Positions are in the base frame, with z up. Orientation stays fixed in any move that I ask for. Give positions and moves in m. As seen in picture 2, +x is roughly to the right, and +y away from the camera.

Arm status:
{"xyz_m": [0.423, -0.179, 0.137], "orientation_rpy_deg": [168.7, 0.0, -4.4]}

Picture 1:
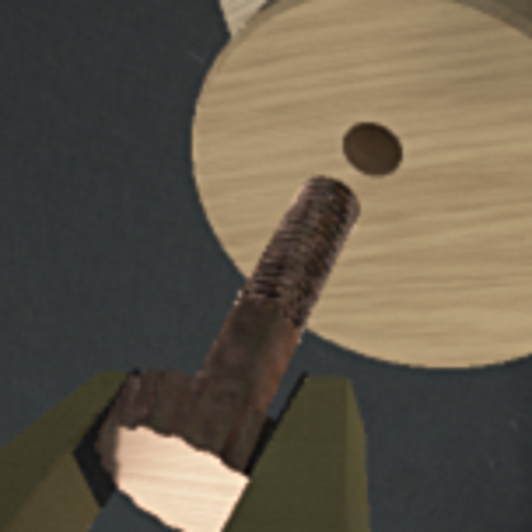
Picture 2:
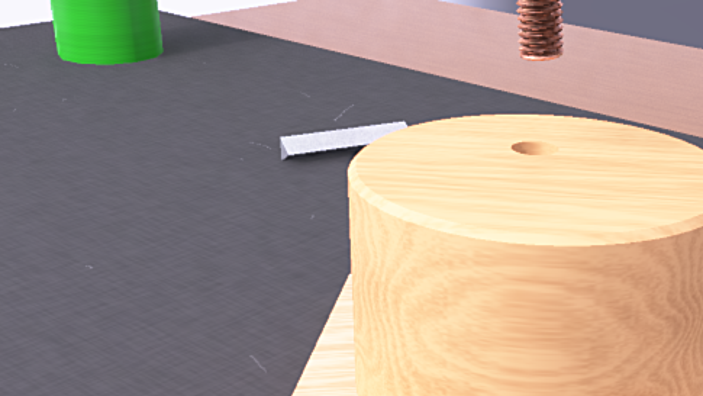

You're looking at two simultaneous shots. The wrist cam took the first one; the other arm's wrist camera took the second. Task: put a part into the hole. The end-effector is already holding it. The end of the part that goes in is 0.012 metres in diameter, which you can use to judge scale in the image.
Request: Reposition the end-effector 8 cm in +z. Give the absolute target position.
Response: [0.423, -0.179, 0.217]
